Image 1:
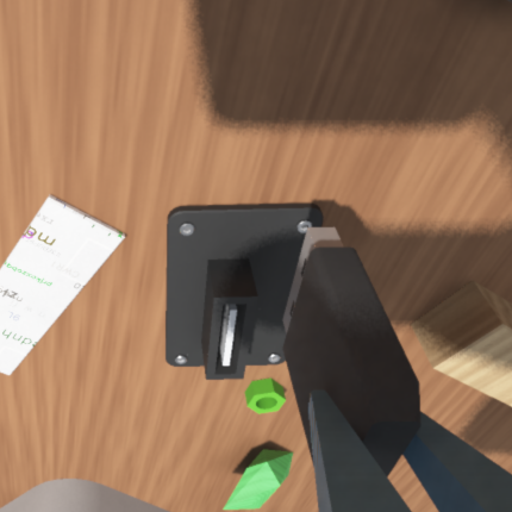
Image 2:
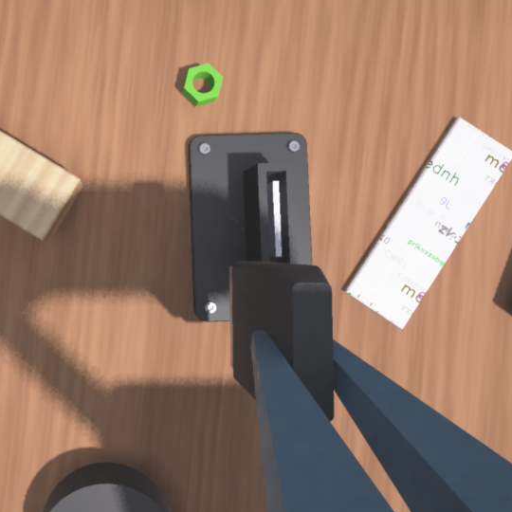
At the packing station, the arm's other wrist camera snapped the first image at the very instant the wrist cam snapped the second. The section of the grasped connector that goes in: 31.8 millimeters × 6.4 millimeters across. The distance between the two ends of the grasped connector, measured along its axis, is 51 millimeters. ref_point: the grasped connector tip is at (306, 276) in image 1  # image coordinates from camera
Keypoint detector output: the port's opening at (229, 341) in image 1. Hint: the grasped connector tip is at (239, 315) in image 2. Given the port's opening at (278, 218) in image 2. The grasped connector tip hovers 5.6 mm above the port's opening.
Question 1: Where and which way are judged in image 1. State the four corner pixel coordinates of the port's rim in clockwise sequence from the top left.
(223, 304), (246, 303), (235, 374), (214, 374)
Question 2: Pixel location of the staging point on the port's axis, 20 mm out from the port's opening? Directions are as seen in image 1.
(239, 397)
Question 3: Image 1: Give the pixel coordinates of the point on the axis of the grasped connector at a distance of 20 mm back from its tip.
(327, 336)
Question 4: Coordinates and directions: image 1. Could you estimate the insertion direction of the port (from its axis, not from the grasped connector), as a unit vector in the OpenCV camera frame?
[0.00, -0.67, 0.74]
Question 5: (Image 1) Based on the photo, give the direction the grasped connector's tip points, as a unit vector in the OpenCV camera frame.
[0.00, -0.67, 0.74]
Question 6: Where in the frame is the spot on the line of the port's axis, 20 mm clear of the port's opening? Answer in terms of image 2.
(304, 213)
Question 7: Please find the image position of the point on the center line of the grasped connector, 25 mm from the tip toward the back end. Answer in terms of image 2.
(267, 329)
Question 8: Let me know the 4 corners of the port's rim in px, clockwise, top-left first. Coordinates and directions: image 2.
(266, 171), (286, 170), (290, 266), (270, 266)
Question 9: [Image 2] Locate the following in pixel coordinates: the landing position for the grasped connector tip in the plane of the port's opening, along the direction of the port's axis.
(234, 313)
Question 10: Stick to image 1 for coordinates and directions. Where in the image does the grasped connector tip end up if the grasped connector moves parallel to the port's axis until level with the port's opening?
(301, 262)
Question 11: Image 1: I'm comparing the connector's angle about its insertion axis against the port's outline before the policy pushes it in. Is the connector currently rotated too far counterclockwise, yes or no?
No.
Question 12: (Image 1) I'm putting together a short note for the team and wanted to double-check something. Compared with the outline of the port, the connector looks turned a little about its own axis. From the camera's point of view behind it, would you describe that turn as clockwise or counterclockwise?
Clockwise
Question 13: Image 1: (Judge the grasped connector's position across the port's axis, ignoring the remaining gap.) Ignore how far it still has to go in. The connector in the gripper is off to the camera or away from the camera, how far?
To the camera, 25.3 mm.
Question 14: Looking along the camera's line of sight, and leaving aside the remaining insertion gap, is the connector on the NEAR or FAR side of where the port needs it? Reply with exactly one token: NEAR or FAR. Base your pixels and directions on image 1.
NEAR
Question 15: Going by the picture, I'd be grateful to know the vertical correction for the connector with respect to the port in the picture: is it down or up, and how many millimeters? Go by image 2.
Up, 33.1 mm
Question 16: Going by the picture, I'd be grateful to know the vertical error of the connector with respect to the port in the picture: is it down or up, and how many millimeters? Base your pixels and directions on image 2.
Down, 33.1 mm
